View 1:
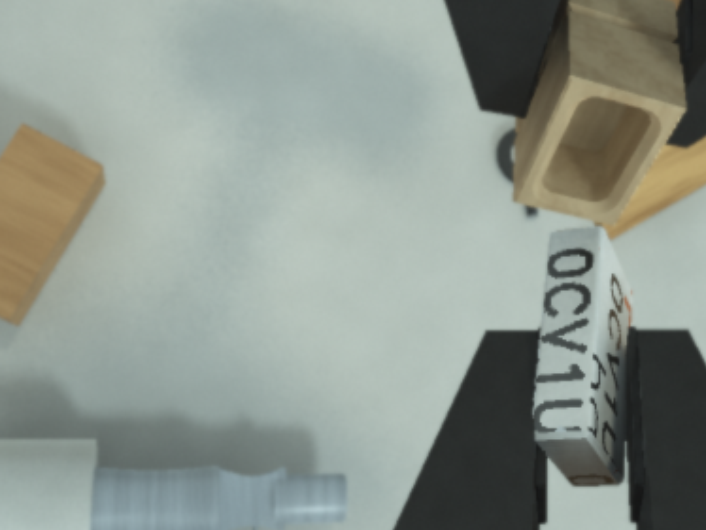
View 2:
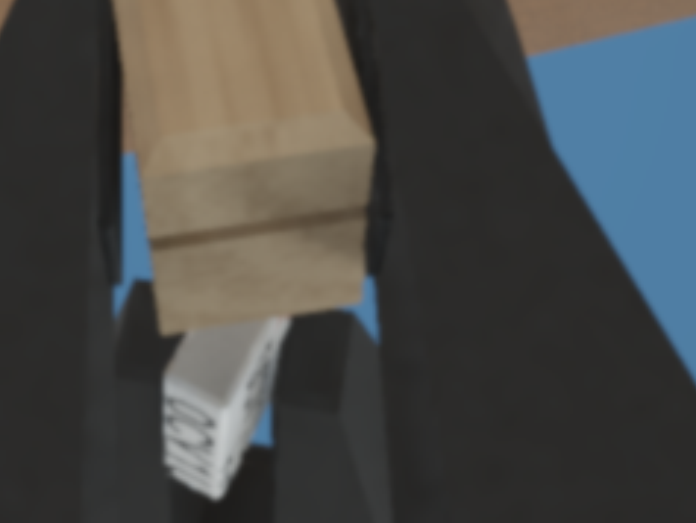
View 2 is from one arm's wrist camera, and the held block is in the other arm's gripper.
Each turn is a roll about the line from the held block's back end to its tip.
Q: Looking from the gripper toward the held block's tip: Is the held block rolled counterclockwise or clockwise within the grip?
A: counterclockwise
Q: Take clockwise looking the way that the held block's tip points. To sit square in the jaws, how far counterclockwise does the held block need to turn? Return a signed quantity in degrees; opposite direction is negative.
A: -17
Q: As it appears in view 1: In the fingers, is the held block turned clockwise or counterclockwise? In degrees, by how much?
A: 17 deg counterclockwise
